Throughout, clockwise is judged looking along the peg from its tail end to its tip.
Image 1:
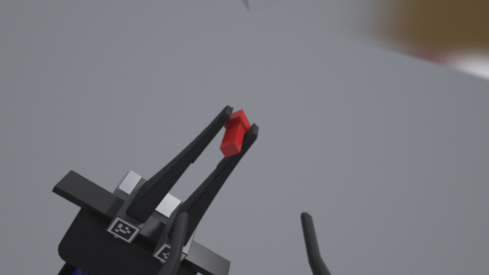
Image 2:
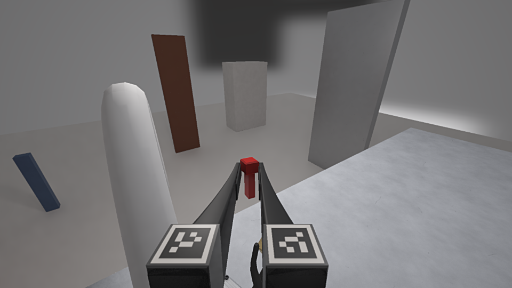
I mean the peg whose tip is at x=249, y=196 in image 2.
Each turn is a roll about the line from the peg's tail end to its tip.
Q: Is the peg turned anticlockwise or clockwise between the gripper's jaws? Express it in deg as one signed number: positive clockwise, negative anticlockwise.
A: -28

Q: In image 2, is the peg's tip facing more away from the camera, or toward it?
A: away

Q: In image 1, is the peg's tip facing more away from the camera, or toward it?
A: toward

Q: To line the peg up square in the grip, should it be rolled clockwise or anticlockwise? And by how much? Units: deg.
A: clockwise, 28 degrees
